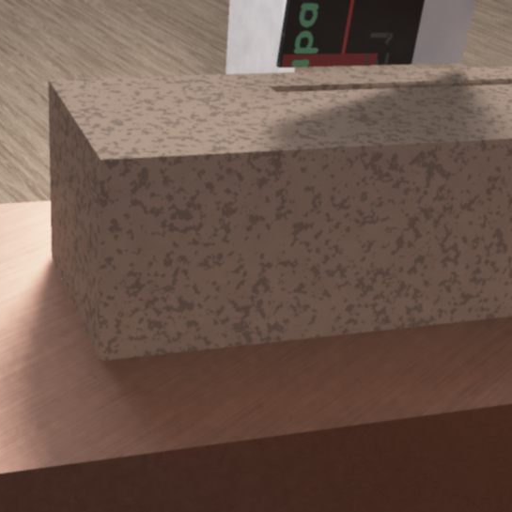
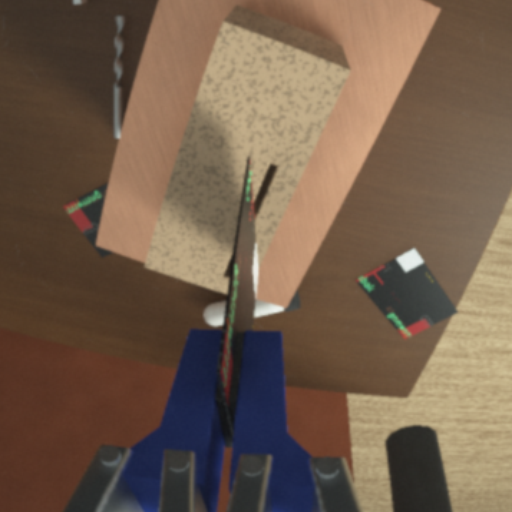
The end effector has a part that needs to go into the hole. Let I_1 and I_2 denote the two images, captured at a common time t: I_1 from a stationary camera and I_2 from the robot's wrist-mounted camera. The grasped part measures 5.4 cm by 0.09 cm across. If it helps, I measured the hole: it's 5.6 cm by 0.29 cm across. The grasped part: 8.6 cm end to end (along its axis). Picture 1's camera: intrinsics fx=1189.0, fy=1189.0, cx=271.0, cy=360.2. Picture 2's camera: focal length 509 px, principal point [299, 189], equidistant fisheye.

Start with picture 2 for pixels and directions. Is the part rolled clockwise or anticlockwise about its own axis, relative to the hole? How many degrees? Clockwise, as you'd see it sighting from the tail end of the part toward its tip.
Anticlockwise, 22°
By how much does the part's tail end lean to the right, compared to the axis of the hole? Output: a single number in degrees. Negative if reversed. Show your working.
Tip at [253, 217]
50 mm back along its center line: [242, 323]
If it were straight, that would be at [240, 310]
The difference has a component of 3.6 px to the right
At about 3.43 px/mm, that's 3.6 / 3.43 = 1.0 mm
Its tail end leans asin(1.0 / 50) = 1° that way, so its tip points to the left
Answer: +1
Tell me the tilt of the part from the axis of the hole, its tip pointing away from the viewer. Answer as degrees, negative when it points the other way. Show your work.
If it were straight, the part would be seen about 33° from end-on
It's seen about 39° from end-on
Its tail end leans 39 - 33 = 6° away from the viewer, so its tip points toward the viewer
Answer: -6
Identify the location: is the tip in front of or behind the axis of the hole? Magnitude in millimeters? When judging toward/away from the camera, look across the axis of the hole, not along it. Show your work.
Picture 2: tip at [253, 217], hole at [247, 225]
Picture 1: tip at [375, 65], hole at [404, 84]
Let g be the gap along the axis, d the offset away from picture 2's camera, and s the offset to the right in picture 2
s ≈ 1.5 mm
In picture 2 it looks -3.3 mm out along the axis: 0.56 g + 0.83 d - 0.01 s = -3.3
In picture 1 it looks 3.2 mm out along the axis: 0.96 g + 0.17 d + 0.21 s = 3.2
Solving: g = 4.2 mm, d = -6.8 mm
Answer: In front, 6.8 mm
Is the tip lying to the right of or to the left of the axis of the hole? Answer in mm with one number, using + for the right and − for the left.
+1.5
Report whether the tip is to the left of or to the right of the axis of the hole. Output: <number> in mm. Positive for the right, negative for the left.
+1.5
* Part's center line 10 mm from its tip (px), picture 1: [385, 14]
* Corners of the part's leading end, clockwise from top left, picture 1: [281, 66], [454, 62], [457, 63], [284, 67]
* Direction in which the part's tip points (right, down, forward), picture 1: [-0.16, 0.90, 0.42]
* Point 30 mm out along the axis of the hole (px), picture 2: [240, 274]
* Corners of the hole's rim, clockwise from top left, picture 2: [269, 163], [277, 166], [229, 278], [222, 276]
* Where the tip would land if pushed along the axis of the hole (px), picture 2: [254, 211]
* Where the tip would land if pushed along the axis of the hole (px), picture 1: [373, 85]
